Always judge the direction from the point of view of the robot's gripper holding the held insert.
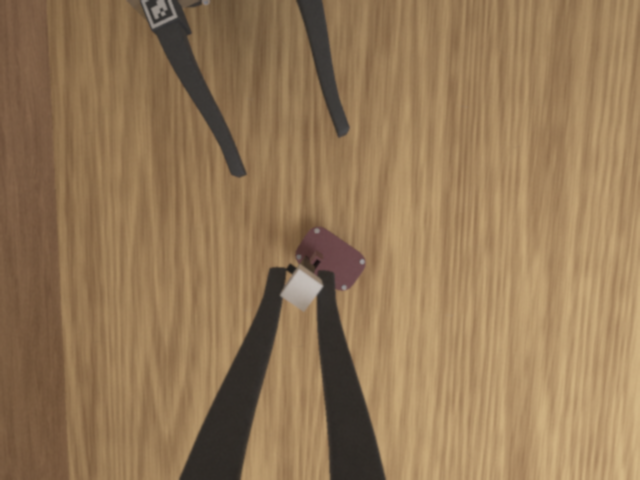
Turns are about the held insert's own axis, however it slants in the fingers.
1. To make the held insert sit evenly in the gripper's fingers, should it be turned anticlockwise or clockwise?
Anticlockwise
